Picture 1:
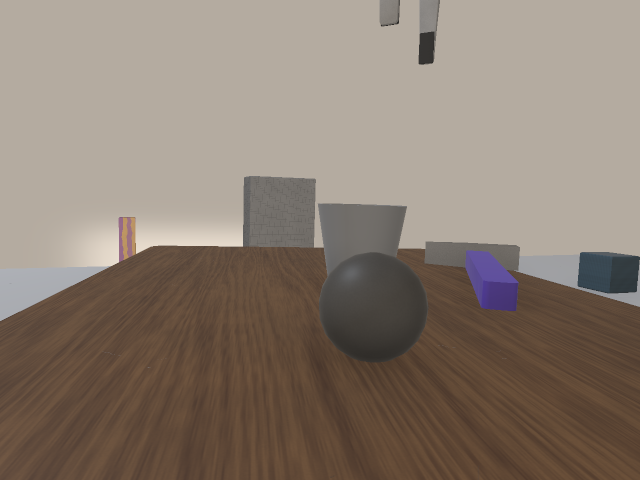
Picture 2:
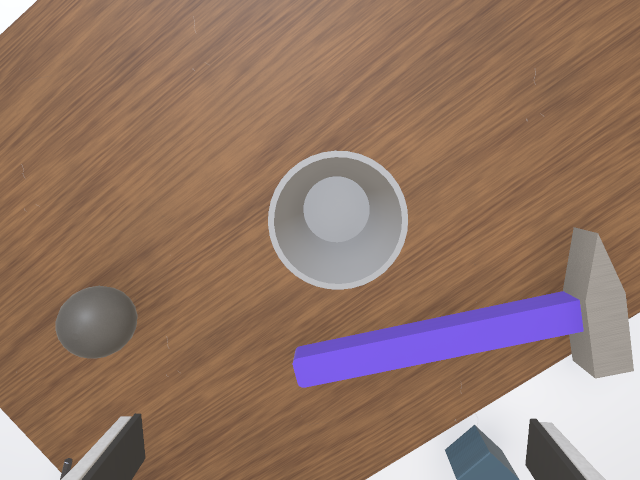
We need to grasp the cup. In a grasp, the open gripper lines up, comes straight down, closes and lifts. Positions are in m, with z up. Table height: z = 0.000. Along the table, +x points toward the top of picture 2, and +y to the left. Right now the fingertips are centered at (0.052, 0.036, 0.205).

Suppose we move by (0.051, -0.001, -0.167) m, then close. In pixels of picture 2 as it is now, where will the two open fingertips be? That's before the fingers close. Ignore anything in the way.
(258, 197) and (411, 196)

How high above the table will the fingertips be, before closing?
0.038 m

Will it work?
Yes

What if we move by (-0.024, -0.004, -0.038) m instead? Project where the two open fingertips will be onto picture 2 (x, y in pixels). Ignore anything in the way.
(207, 426) and (480, 430)
